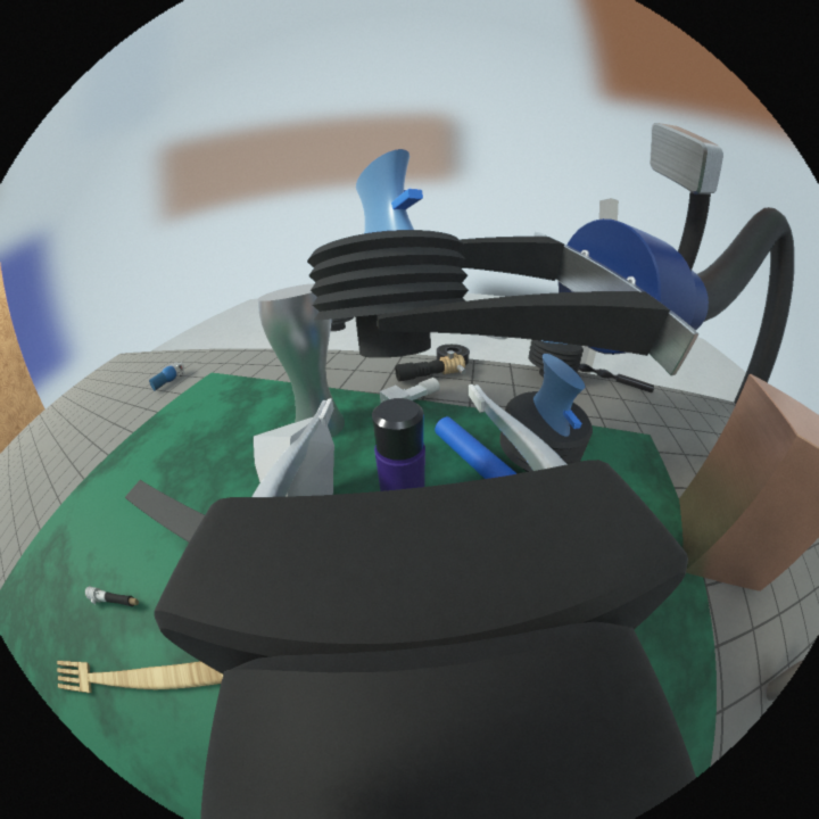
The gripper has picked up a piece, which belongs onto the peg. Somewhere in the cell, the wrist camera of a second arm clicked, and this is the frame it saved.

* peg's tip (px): (397, 409)
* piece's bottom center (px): (395, 350)
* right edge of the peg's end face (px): (418, 408)
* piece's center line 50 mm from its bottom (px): (383, 215)
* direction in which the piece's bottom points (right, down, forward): [0.08, 0.92, 0.38]
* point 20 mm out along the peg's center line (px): (394, 366)
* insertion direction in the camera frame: [0.03, 0.82, 0.57]
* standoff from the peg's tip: 27.7 mm
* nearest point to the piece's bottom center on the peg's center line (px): (393, 348)
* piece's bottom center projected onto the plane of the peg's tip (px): (398, 411)
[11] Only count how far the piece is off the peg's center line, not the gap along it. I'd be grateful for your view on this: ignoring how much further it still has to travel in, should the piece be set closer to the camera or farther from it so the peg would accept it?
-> farther
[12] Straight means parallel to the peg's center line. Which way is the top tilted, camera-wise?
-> Away from the camera.
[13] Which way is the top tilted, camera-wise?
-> Away from the camera.
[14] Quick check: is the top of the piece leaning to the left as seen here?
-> Yes.
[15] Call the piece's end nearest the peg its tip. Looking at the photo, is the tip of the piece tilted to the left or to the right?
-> To the right.
